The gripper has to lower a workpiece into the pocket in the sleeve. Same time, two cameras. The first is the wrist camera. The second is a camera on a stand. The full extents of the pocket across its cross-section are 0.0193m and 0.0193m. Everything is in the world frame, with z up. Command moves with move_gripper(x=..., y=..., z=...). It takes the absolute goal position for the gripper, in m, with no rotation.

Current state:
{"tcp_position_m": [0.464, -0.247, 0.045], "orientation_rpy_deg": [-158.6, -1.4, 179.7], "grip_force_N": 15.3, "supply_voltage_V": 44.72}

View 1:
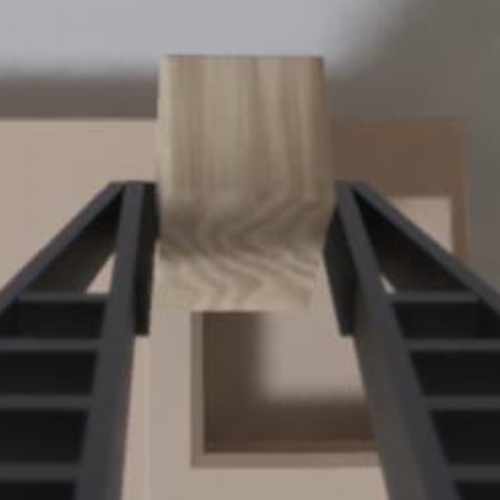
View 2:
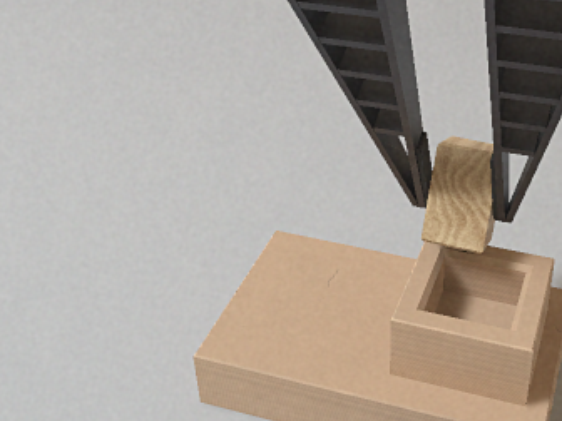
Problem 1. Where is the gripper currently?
[0.464, -0.247, 0.045]
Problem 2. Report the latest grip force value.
15.3 N
